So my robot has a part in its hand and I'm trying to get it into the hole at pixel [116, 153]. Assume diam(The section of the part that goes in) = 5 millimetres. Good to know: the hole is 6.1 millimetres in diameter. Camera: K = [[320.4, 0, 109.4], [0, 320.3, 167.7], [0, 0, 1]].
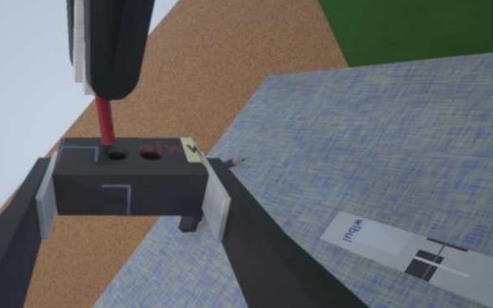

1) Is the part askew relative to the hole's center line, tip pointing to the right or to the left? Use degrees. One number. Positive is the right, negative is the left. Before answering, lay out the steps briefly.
Tip at x=108, y=141
10 mm back along its center line: x=105, y=117
If it were straight, that would be at x=108, y=116
The difference has a component of 3.5 px to the left
At about 2.93 px/mm, that's 3.5 / 2.93 = 1.2 mm
Its tail end leans asin(1.2 / 10) = 7° that way, so its tip points to the right
=> 7
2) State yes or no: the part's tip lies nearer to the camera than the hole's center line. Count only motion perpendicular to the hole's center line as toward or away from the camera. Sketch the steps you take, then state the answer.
Tip at x=108, y=141, hole at x=116, y=153
Gap along the axis ≈ 1.2 mm
Pushed straight in, it lands at x=108, y=144
Its miss has a component of 8.9 px further from the camera
Scale that way ≈ 1.51 px/mm
Offset = 8.9 / 1.51 = 5.9 mm
=> No
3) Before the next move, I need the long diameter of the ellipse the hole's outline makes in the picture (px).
17 px
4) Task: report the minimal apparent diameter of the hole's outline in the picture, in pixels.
10 px
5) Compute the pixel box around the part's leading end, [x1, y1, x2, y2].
[102, 137, 115, 145]
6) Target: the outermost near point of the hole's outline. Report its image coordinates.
x=116, y=158
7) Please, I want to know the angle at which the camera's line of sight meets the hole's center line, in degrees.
57°
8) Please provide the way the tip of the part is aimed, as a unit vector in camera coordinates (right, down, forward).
[0.12, 0.79, 0.61]
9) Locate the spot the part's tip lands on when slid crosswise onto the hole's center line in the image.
x=116, y=150
